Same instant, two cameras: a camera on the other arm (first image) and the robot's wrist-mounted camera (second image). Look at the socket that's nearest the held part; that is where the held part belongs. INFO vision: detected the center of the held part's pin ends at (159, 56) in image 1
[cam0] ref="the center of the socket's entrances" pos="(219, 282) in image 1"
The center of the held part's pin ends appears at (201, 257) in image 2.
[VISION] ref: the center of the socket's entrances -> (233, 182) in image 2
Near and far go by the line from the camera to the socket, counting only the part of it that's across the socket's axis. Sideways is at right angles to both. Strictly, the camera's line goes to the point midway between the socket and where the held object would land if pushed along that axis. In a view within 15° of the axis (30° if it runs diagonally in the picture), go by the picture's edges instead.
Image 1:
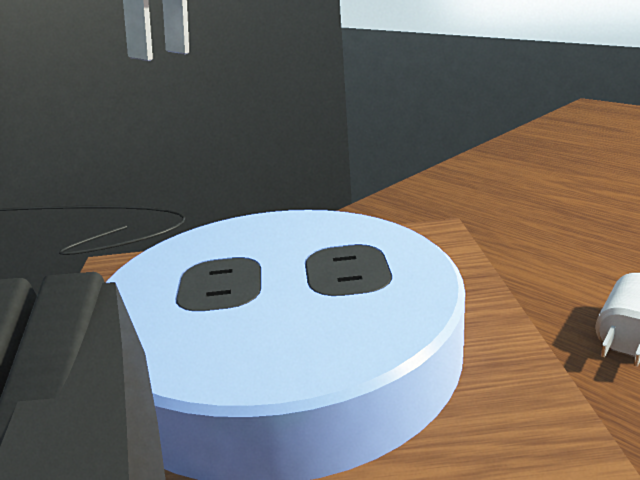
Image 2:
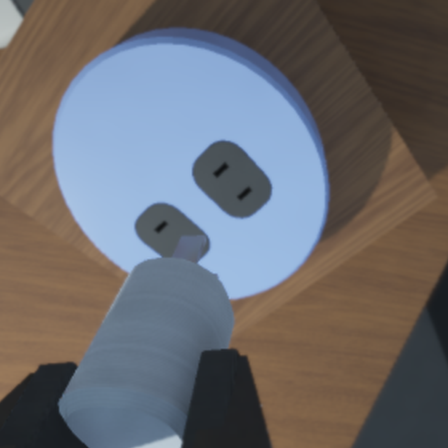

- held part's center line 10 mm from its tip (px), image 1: (156, 12)
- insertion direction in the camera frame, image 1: [0.08, 0.89, 0.45]
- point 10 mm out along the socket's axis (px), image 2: (230, 192)
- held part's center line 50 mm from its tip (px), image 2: (140, 418)
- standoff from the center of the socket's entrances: 67 mm
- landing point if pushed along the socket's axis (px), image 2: (228, 163)
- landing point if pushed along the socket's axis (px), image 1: (203, 294)

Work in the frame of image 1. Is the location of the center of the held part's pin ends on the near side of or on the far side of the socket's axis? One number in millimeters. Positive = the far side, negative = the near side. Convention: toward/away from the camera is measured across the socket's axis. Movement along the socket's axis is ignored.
-6

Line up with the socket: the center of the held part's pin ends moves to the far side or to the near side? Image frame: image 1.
far side

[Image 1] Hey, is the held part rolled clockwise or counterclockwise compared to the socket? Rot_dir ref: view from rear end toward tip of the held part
clockwise

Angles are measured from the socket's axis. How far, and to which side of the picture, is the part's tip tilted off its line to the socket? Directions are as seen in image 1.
6.7° to the left

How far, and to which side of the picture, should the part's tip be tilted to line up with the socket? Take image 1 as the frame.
6.7° to the right
